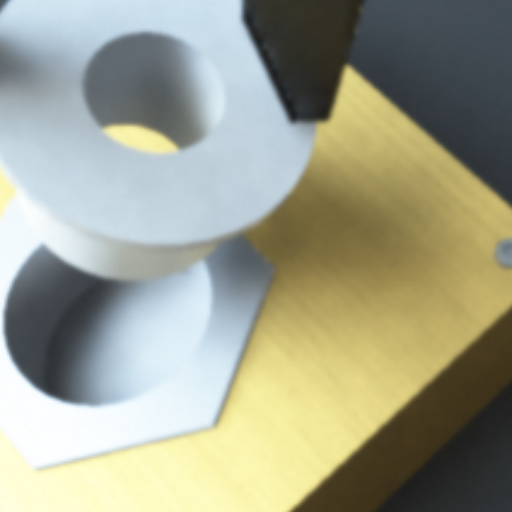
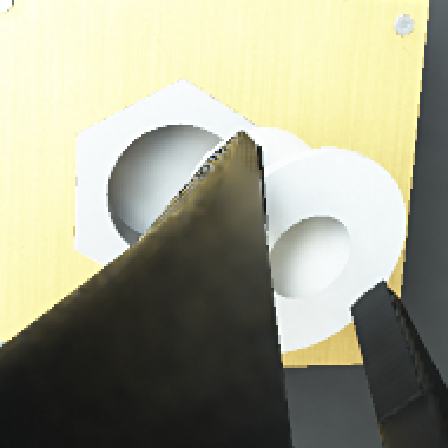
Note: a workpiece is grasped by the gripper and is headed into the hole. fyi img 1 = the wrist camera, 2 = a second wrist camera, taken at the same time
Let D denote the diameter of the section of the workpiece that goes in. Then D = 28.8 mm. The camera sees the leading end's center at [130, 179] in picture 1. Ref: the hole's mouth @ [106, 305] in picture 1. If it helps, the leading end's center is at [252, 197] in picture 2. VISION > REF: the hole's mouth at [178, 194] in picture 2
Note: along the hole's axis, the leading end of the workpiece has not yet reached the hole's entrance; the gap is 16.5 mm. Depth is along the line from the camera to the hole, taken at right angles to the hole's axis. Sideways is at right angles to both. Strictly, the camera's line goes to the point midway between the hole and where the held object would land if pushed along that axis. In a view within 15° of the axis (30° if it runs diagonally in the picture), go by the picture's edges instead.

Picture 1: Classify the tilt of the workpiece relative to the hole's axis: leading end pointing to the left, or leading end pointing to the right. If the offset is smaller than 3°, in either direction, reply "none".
Left
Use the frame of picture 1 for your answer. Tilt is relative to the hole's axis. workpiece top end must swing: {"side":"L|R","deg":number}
{"side":"L","deg":17.9}
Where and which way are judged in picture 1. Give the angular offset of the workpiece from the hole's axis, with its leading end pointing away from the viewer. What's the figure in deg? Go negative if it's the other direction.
12.4
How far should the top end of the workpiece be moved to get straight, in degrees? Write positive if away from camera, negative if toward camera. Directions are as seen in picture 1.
+12.4°
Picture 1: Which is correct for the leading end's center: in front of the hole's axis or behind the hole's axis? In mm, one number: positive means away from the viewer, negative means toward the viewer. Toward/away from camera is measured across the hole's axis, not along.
6
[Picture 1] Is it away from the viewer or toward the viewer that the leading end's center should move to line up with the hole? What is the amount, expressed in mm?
6 mm toward
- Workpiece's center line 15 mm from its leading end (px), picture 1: [146, 121]
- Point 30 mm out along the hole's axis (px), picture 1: [37, 202]
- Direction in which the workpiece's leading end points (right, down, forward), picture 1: [-0.31, 0.44, 0.84]
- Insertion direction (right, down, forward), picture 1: [0.06, 0.47, 0.88]
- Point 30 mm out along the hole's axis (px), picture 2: [199, 233]
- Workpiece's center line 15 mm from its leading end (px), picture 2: [289, 237]
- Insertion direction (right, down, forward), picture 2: [-0.19, -0.18, 0.97]
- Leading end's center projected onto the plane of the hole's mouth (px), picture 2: [236, 180]
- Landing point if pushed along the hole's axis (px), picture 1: [159, 236]
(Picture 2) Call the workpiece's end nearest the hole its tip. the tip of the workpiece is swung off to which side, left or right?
left
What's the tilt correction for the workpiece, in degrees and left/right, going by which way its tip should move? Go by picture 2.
14.4° right
